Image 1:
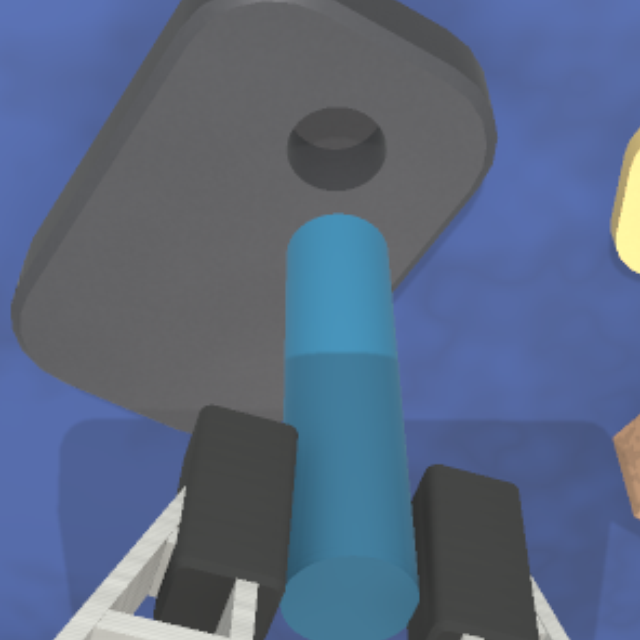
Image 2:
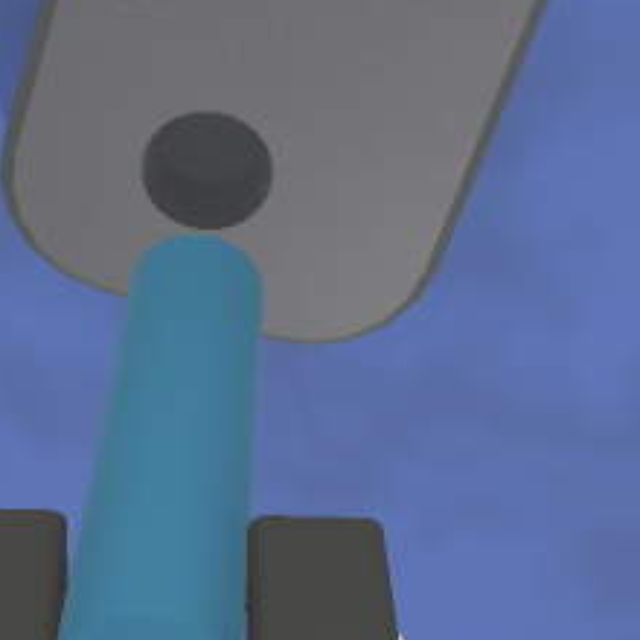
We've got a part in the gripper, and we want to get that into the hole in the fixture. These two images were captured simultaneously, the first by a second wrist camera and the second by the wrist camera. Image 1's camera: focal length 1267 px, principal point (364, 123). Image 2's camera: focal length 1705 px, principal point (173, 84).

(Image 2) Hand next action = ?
It's lined up and straight, so push it straight in.
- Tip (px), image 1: (337, 255)
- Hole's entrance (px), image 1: (336, 149)
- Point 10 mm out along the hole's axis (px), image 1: (338, 198)
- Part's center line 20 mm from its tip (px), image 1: (342, 390)
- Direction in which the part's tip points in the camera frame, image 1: [-0.04, -0.53, 0.85]
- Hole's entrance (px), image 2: (207, 171)
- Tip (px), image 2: (196, 293)
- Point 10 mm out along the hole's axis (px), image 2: (200, 225)
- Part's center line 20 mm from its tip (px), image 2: (176, 445)
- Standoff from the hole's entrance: 20.7 mm
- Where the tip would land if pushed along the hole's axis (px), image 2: (211, 174)
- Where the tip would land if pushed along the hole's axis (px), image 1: (334, 147)
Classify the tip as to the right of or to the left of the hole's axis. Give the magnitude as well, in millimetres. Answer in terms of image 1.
0.3 mm left
